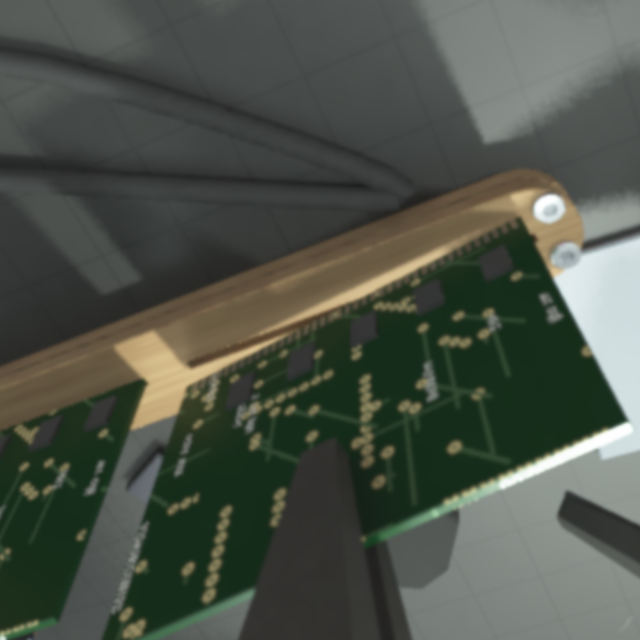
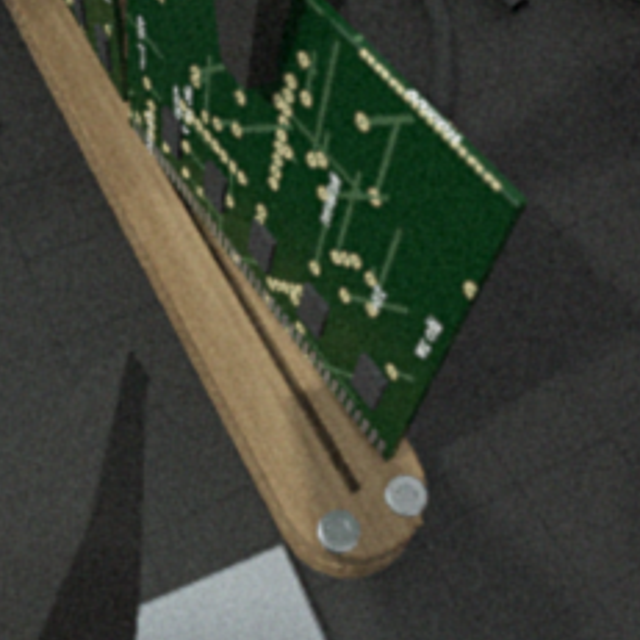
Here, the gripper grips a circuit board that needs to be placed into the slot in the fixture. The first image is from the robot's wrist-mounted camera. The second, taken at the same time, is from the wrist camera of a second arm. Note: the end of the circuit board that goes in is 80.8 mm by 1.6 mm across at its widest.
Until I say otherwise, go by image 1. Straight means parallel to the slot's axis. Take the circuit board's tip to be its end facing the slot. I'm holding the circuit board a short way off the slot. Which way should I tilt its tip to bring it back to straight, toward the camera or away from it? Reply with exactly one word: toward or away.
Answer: toward
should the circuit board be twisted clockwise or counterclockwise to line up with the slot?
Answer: clockwise
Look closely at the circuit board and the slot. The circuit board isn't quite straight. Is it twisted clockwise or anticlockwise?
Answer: anticlockwise
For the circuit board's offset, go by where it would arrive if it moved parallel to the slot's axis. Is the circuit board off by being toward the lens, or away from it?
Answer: Toward the lens, 1 mm.
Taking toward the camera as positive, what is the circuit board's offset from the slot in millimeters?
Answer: 1 mm
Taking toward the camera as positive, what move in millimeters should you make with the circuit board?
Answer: -1 mm
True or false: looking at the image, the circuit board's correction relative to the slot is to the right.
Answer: True
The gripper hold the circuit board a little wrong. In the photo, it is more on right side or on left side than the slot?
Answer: Left side
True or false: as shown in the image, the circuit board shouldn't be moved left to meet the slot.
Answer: True
